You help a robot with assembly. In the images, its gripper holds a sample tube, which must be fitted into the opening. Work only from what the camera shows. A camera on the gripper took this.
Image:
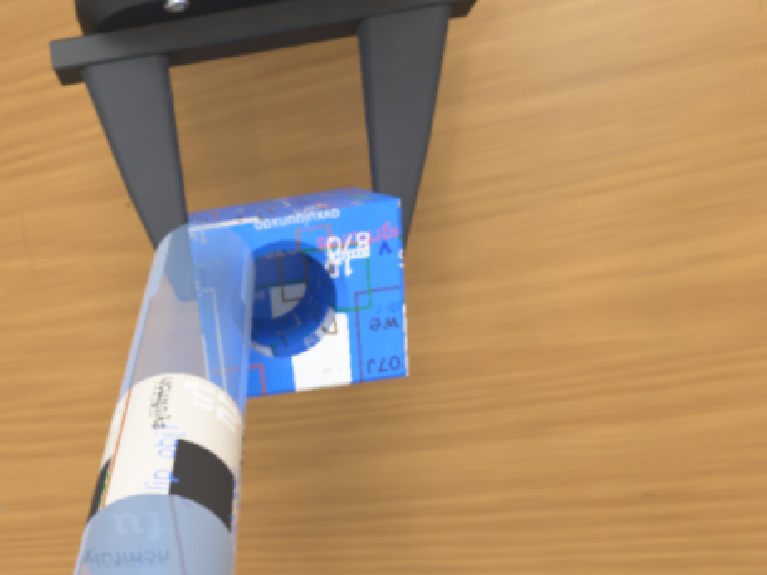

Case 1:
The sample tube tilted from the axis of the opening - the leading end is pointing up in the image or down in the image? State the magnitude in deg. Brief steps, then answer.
Leading end at (203, 269)
50 mm back along its center line: (181, 409)
If it were straight, that would be at (209, 309)
The difference has a component of 103.0 px down in the image
At about 6.66 px/mm, that's 103.0 / 6.66 = 15.5 mm
Its tail end leans asin(15.5 / 50) = 18° that way, so its leading end points up in the image
Final answer: 18° up
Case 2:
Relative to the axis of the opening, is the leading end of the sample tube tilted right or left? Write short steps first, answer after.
Leading end at (203, 269)
50 mm back along its center line: (181, 409)
If it were straight, that would be at (209, 309)
The difference has a component of 25.4 px left
At about 6.65 px/mm, that's 25.4 / 6.65 = 3.8 mm
Its tail end leans asin(3.8 / 50) = 4° that way, so its leading end points right
Final answer: right
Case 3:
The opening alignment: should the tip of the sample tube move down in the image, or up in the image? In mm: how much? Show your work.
Leading end at (203, 269), opening at (285, 306)
Gap along the axis ≈ 3.1 mm
Pushed straight in, it lands at (203, 267)
Its miss has a component of 38.2 px up in the image
Scale that way ≈ 5.22 px/mm
Offset = 38.2 / 5.22 = 7.3 mm
Final answer: 7.3 mm down
